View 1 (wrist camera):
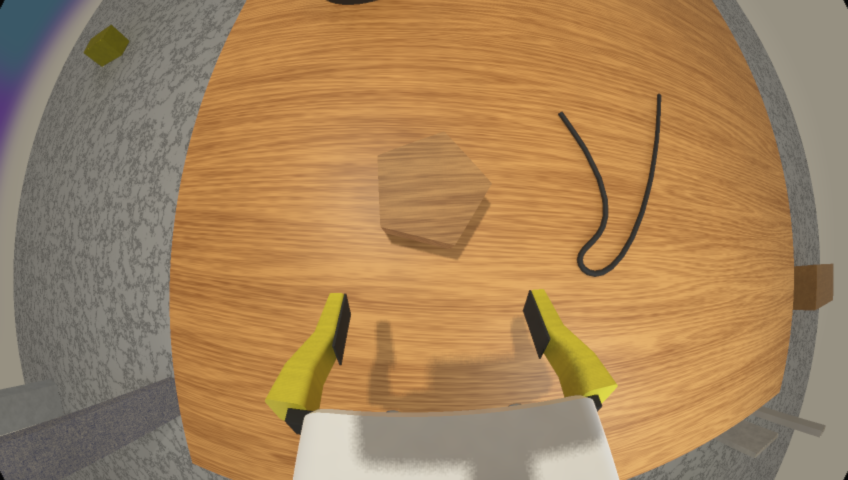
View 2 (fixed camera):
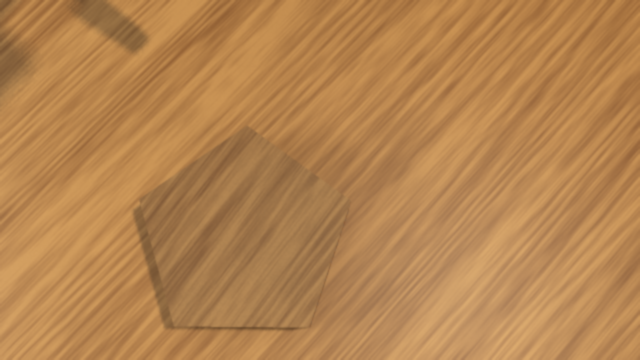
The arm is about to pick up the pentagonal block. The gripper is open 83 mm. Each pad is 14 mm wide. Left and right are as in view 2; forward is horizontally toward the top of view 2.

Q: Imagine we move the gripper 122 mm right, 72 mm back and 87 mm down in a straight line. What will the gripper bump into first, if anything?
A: The pentagonal block
